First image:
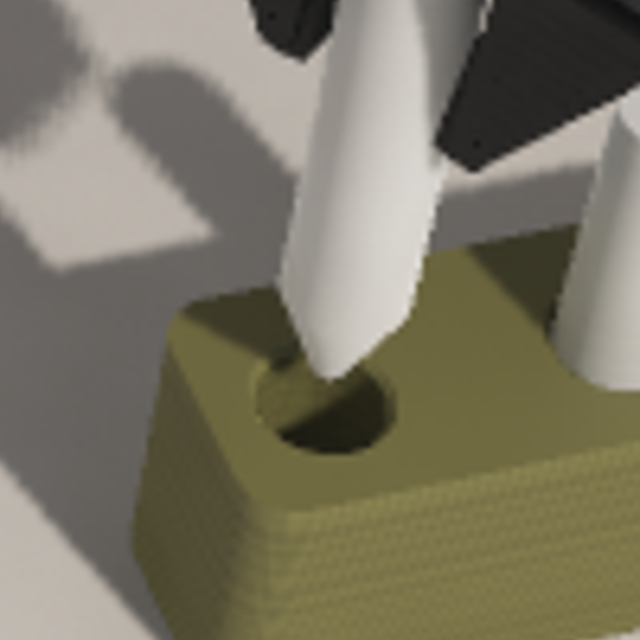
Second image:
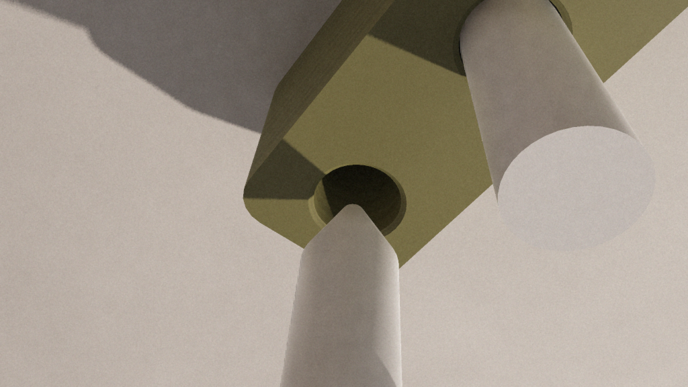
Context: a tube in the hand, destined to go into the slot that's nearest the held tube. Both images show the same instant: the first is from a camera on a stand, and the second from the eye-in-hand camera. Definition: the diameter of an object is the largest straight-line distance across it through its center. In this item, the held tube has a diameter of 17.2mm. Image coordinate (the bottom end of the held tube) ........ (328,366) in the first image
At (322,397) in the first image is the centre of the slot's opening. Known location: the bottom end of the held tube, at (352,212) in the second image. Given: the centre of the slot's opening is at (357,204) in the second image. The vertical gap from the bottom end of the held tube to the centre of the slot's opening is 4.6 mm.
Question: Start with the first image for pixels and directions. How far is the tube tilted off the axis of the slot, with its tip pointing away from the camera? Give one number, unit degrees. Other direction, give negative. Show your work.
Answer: Tip at (328,366)
50 mm back along its center line: (388,103)
If it were straight, that would be at (388,103)
The difference has a component of 0.0 px away from the camera
At about 5.65 px/mm, that's 0.0 / 5.65 = 0.0 mm
Its rear end leans asin(0.0 / 50) = 0° that way
Final answer: 0

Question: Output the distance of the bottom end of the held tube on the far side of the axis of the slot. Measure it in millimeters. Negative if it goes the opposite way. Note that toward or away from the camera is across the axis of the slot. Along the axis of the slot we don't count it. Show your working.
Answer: The first image: tip at (328,366), slot at (322,397)
The second image: tip at (352,212), slot at (357,204)
Let g be the gap along the axis, d the offset away from the first image's camera, and s the offset to the right in the first image
s ≈ -0.2 mm
In the first image it looks 4.1 mm out along the axis: 0.66 g + 0.75 d = 4.1
In the second image it looks 1.7 mm out along the axis: 0.59 g - 0.75 d - 0.31 s = 1.7
Solving: g = 4.6 mm, d = 1.4 mm
Final answer: +1.4
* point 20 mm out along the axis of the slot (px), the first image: (345,297)
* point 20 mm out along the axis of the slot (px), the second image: (353,271)
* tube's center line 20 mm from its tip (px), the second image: (348,284)
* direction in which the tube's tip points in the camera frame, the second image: [0.05, -0.58, 0.82]
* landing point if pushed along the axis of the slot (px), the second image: (353,199)
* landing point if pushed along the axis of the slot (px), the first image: (322,389)

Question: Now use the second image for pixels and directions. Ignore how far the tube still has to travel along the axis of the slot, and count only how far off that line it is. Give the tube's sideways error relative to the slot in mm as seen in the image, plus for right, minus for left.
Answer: -0.7 mm

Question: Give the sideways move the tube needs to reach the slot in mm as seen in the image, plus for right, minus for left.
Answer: +0.7 mm

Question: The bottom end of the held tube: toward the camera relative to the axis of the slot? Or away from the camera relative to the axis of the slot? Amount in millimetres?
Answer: toward, 1.3 mm

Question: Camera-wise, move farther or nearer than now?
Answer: Farther
